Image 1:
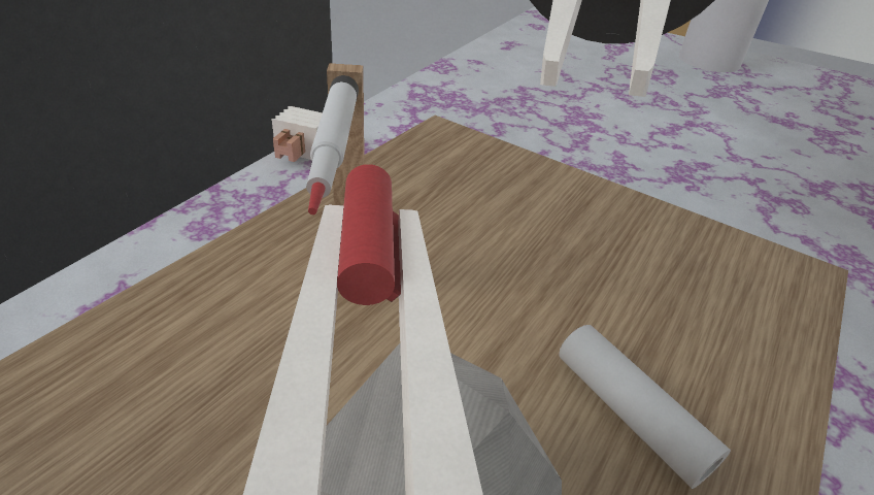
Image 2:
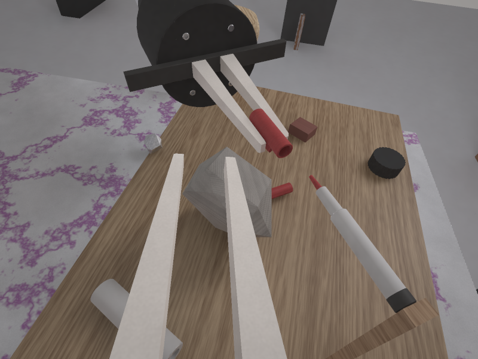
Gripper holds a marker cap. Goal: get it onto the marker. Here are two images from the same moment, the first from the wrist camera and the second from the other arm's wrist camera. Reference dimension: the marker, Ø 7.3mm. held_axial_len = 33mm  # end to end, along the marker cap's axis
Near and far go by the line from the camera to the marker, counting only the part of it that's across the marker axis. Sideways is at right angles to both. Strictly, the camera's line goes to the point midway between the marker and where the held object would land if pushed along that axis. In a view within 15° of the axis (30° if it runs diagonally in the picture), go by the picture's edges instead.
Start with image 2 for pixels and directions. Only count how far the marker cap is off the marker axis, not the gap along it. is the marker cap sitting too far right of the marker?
no
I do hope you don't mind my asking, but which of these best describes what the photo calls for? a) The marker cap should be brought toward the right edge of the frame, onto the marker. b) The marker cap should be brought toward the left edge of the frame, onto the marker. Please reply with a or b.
a
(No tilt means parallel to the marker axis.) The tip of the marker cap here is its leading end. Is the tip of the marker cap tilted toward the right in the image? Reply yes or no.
yes
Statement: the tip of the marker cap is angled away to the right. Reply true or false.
true
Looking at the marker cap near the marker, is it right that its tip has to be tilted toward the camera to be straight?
Yes
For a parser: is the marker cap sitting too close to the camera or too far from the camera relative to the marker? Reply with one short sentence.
It is too close to the camera.
